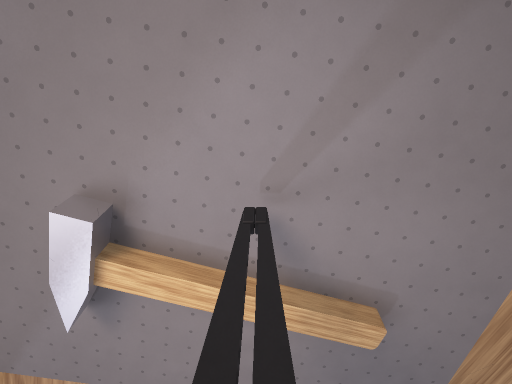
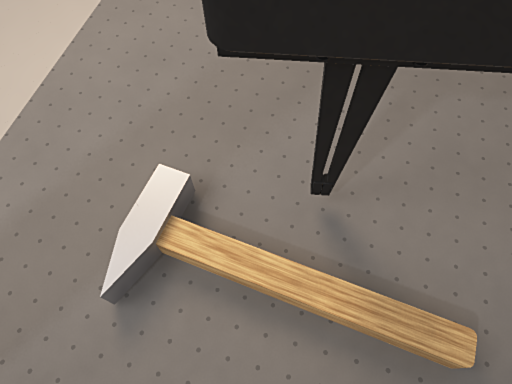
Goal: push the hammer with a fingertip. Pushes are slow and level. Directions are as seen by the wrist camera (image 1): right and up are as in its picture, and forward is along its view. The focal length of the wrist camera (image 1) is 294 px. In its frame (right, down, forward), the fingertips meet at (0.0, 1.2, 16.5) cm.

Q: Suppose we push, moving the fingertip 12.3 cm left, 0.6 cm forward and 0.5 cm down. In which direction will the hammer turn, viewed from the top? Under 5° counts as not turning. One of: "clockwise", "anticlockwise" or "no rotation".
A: anticlockwise
